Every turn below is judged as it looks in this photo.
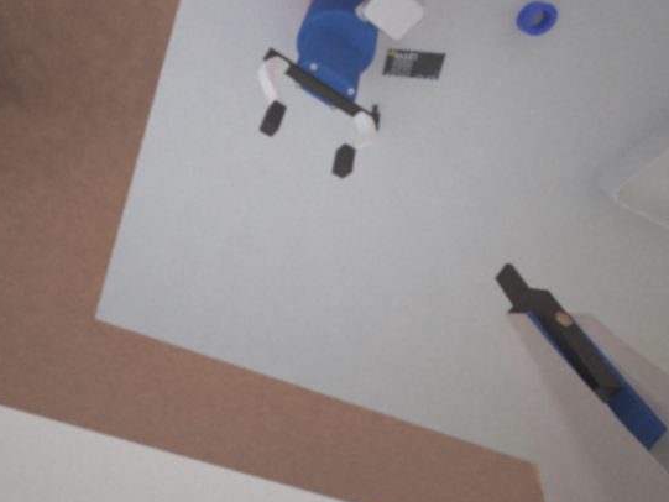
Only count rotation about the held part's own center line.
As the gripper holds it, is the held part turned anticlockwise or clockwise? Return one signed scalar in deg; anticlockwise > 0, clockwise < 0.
-11
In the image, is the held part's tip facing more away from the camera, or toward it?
away
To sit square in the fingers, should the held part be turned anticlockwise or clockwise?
anticlockwise
